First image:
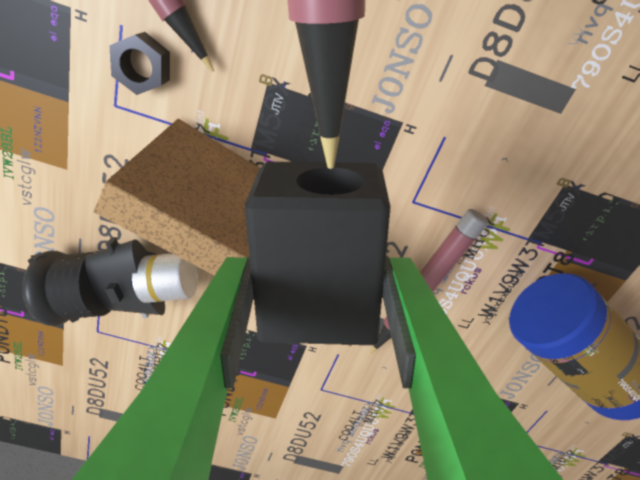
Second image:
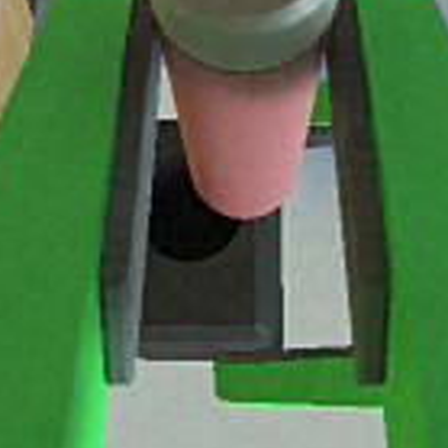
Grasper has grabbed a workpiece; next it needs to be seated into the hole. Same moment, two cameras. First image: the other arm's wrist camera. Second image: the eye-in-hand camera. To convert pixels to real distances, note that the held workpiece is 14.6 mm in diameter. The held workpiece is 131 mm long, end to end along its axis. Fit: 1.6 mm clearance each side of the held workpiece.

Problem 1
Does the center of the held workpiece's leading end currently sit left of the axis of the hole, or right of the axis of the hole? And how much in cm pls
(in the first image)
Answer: right, 0.01 cm

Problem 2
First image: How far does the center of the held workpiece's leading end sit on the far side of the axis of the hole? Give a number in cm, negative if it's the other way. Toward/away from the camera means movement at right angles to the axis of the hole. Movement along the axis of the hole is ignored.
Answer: -0.94

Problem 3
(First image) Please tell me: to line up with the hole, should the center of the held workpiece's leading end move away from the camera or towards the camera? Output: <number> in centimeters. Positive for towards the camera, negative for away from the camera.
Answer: -0.94

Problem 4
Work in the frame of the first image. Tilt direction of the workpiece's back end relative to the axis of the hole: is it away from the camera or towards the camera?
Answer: towards

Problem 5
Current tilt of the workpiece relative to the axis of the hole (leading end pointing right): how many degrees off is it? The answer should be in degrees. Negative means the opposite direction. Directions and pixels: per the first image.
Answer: 2

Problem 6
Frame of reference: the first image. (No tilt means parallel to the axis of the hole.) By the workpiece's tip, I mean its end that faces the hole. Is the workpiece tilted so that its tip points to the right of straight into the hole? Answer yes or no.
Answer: yes
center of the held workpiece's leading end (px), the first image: (330, 167)
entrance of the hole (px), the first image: (330, 180)
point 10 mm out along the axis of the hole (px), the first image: (330, 142)
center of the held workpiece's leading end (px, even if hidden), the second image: (244, 195)
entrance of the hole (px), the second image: (188, 205)
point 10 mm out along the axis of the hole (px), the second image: (181, 194)
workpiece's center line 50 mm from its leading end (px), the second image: (244, 138)
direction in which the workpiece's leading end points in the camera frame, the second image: [0.01, 0.33, 0.94]
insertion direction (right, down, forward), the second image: [0.08, 0.37, 0.93]
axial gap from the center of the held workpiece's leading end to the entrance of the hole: 0.74 cm
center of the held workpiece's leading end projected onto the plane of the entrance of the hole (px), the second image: (247, 204)
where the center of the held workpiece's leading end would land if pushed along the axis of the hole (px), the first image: (330, 195)
